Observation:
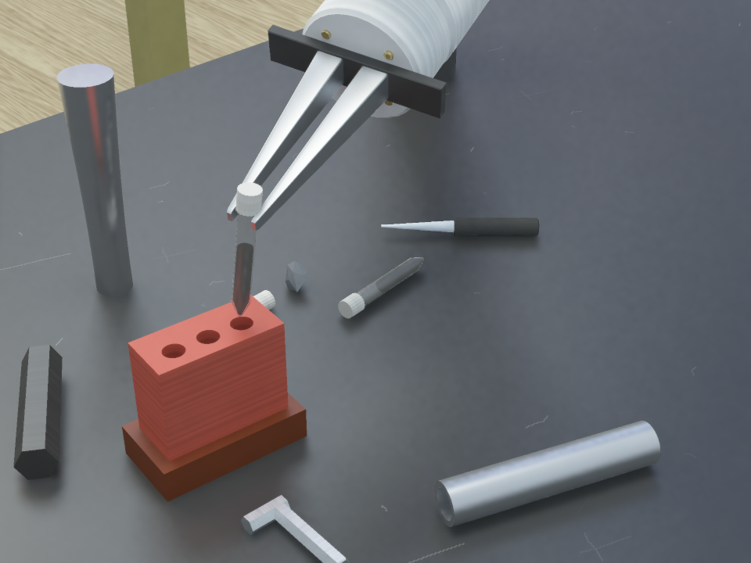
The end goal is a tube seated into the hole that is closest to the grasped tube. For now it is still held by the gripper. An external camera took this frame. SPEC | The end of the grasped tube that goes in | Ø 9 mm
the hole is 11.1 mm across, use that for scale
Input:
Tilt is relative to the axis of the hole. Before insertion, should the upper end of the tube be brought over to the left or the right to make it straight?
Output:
left
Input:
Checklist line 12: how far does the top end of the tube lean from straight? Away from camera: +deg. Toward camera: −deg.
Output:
-3°
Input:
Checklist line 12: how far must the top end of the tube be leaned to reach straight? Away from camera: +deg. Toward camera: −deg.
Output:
3°
